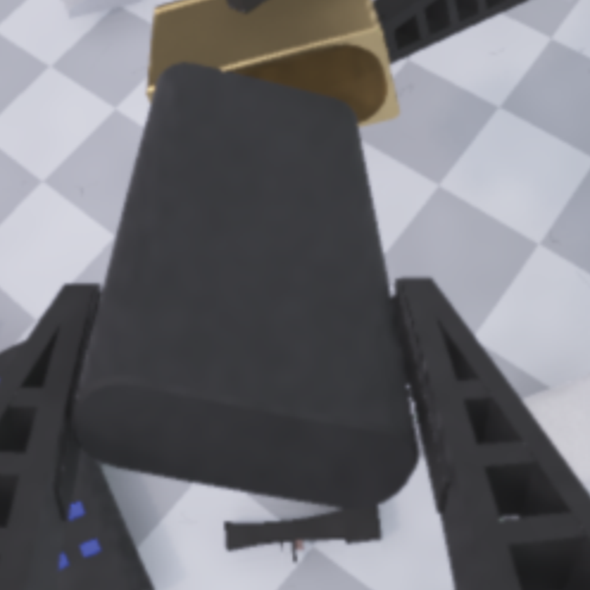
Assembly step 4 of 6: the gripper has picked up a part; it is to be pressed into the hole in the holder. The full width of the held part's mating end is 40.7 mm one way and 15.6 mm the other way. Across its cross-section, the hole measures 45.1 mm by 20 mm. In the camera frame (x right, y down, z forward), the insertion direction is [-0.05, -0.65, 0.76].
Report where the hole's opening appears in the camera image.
(275, 104)
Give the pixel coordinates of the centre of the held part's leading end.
(255, 114)
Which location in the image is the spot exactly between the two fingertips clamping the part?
(248, 298)
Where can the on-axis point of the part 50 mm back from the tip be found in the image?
(251, 264)
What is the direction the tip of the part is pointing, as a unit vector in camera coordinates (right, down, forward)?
[0.01, -0.50, 0.86]
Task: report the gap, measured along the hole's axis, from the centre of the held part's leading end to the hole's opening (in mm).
3 mm
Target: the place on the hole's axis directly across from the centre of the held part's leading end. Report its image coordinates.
(276, 113)
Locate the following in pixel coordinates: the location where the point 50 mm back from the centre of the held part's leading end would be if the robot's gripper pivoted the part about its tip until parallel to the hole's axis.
(271, 308)
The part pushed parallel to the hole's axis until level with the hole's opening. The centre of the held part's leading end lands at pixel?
(254, 105)
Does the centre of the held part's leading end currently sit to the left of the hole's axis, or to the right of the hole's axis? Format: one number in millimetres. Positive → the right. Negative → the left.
-4
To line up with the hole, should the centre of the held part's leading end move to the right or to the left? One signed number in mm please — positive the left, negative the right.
-4
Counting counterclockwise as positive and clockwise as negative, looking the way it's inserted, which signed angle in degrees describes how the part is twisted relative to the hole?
-31°
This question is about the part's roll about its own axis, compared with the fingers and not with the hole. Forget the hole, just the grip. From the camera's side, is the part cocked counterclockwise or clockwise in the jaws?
clockwise
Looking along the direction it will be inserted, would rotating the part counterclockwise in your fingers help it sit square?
Yes
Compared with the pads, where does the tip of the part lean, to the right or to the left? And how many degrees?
right, 2°
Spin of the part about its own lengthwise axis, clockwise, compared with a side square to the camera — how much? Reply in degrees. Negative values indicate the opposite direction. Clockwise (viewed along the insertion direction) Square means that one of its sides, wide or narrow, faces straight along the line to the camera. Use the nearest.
14
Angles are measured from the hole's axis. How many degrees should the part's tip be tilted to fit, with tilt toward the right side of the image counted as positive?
-2°
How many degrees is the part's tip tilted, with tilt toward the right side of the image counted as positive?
2°
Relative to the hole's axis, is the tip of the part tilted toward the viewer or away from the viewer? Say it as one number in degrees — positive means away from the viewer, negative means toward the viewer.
11
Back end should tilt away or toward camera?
away
